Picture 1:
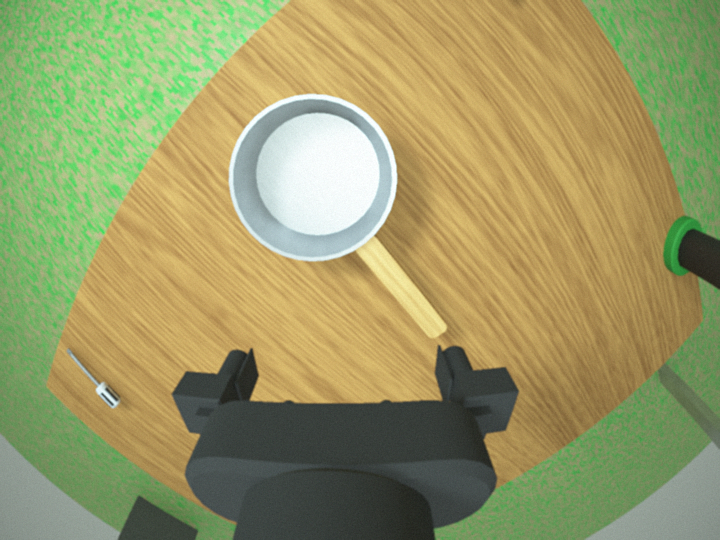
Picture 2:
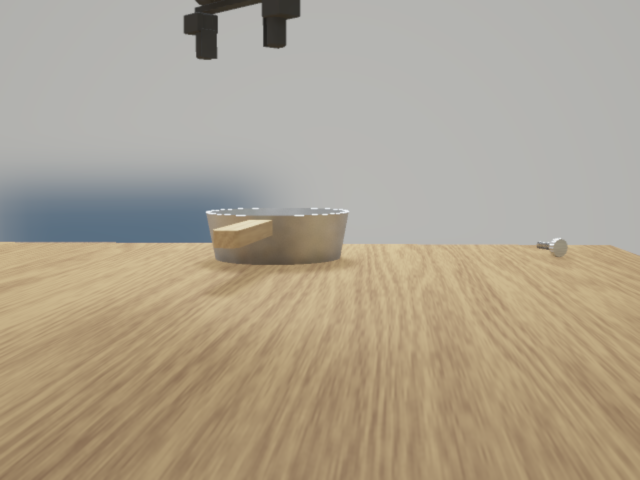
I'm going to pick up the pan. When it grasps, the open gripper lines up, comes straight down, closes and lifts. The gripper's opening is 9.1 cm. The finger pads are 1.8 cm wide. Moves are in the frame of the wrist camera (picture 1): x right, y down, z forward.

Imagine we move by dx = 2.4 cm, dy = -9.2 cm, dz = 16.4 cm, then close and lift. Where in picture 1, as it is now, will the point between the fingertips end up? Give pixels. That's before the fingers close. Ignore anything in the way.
(377, 223)

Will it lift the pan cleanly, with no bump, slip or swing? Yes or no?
No
